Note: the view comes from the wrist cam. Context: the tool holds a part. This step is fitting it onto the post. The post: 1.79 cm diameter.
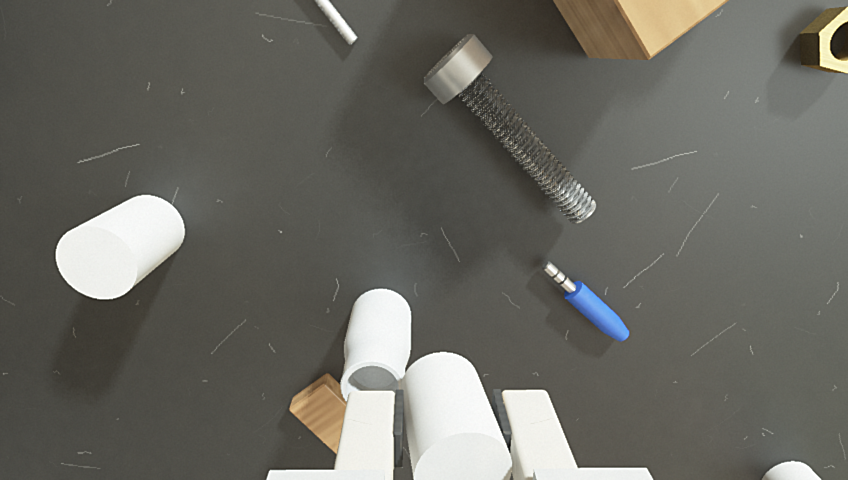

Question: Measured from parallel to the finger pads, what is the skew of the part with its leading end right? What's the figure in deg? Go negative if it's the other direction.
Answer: -7
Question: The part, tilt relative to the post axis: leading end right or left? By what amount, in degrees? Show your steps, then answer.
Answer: Leading end at (439, 386)
30 mm back along its center line: (461, 466)
If it were straight, that would be at (445, 469)
The difference has a component of 15.9 px right
At about 4.58 px/mm, that's 15.9 / 4.58 = 3.5 mm
Its back end leans asin(3.5 / 30) = 7° that way, so its leading end points left
So: Left, 7 degrees
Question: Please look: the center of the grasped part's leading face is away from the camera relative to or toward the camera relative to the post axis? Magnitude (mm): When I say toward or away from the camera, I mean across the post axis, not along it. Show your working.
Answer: Leading end at (439, 386), post at (372, 388)
Gap along the axis ≈ 3.2 mm
Pushed straight on, it lands at (438, 379)
Its miss has a component of 9.6 px toward the camera
Scale that way ≈ 3.05 px/mm
Offset = 9.6 / 3.05 = 3.1 mm
So: Toward, 3.1 mm
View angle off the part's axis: 36 degrees
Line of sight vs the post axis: 36 degrees
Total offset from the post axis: 18.6 mm
